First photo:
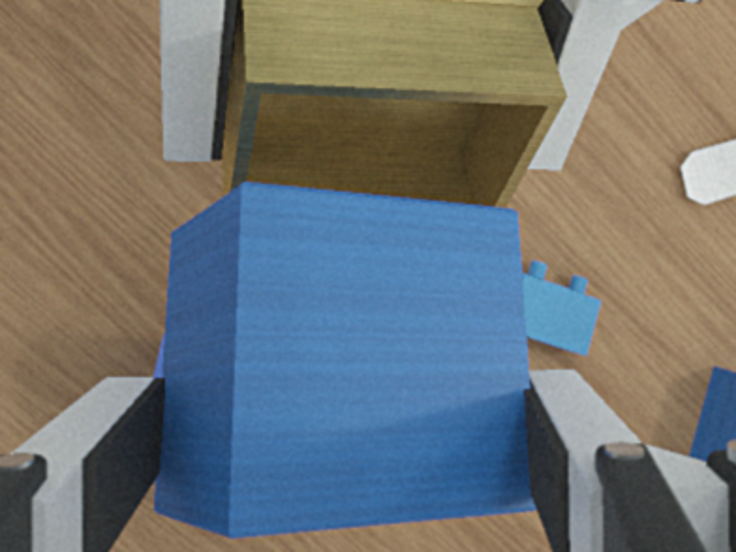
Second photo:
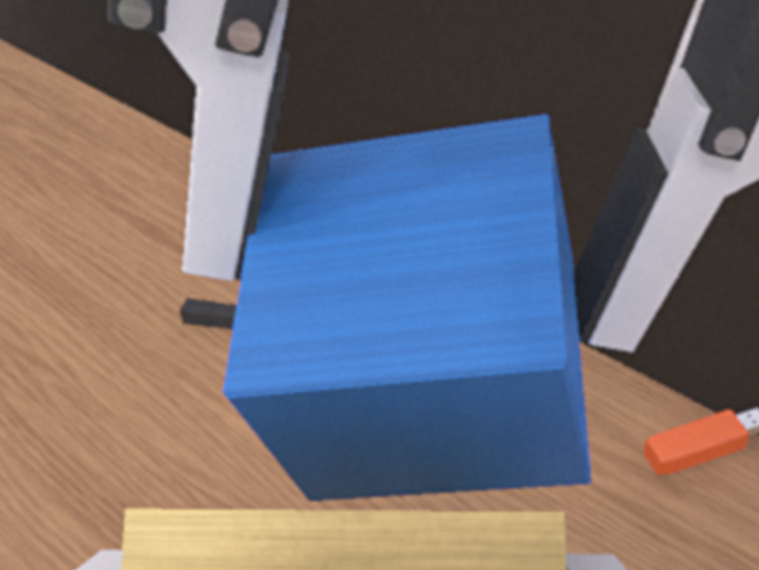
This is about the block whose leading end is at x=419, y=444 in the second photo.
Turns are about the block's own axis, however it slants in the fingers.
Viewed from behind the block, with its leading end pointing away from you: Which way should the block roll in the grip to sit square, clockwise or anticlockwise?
Anticlockwise
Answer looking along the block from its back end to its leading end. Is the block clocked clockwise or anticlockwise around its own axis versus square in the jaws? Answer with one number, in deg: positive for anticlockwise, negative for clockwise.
-28.0
